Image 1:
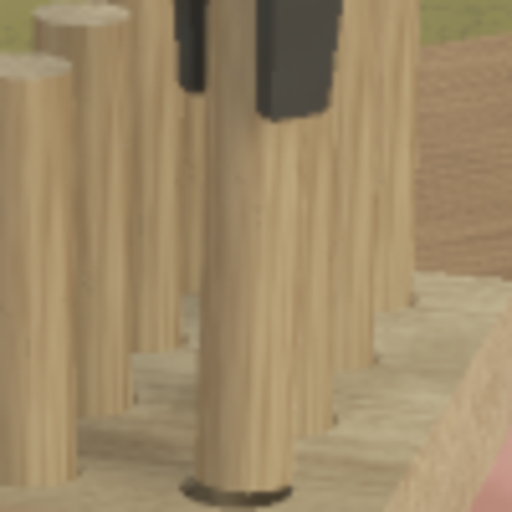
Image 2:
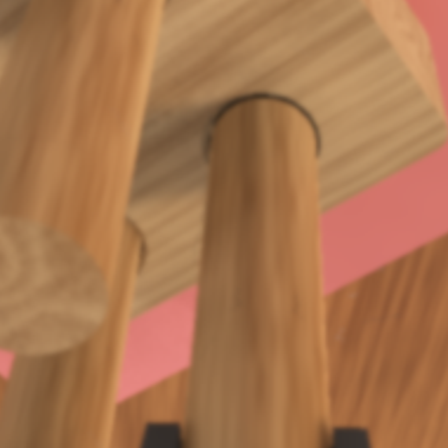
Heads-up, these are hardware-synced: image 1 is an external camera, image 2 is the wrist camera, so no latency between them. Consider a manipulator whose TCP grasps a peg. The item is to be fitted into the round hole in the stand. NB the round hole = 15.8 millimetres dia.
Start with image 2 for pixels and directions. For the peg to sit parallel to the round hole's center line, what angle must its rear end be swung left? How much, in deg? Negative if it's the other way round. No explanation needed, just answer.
-0.1
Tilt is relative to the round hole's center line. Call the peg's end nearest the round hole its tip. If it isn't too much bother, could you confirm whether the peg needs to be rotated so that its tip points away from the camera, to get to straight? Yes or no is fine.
No
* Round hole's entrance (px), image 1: [236, 488]
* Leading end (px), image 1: [243, 476]
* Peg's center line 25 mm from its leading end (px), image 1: [249, 321]
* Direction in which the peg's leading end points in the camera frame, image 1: [-0.08, 0.92, 0.38]
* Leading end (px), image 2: [263, 145]
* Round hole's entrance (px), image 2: [261, 144]
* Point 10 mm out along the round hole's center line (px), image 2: [260, 184]
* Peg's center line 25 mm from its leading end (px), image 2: [260, 248]
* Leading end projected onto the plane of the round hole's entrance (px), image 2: [263, 138]
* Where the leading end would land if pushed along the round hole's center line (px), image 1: [243, 488]
